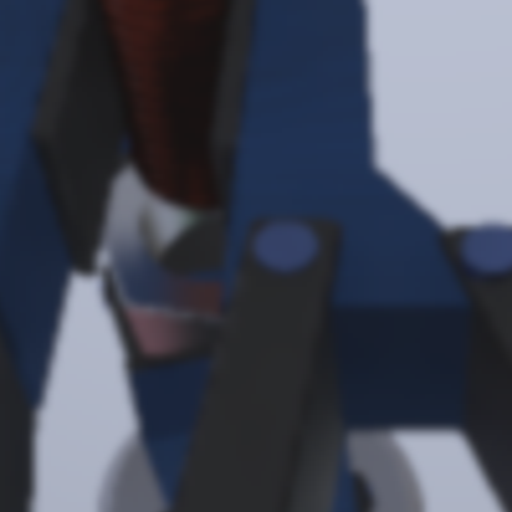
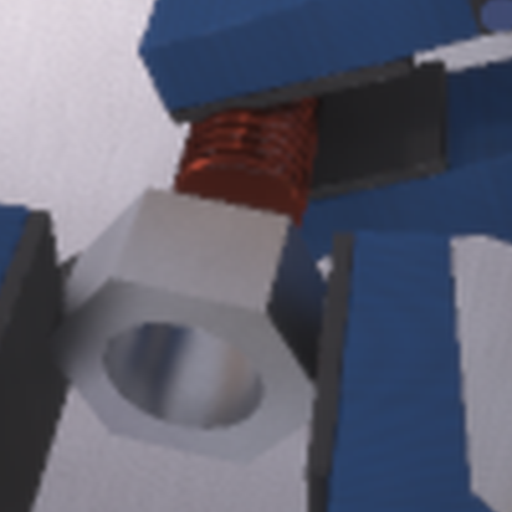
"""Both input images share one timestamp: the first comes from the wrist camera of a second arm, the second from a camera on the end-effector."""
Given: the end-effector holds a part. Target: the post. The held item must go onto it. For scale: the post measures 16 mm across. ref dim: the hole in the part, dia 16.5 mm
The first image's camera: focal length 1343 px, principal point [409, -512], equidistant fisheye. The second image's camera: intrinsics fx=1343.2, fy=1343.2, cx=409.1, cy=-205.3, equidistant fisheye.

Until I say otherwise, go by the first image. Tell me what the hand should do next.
Swing the part's tail end 4° toward the camera, pivoting on its leading end. Move the part 1 mm right and 1 mm toward the camera. Then push it straight on.
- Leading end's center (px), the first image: [208, 221]
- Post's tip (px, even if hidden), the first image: [203, 158]
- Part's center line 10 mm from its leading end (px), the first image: [218, 259]
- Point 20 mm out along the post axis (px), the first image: [221, 252]
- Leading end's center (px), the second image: [211, 284]
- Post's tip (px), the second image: [236, 209]
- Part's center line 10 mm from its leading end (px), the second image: [190, 352]
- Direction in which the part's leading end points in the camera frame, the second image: [0.11, -0.42, 0.90]
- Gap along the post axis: 14 mm
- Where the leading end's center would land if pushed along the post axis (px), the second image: [229, 203]
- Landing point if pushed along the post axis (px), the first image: [195, 154]
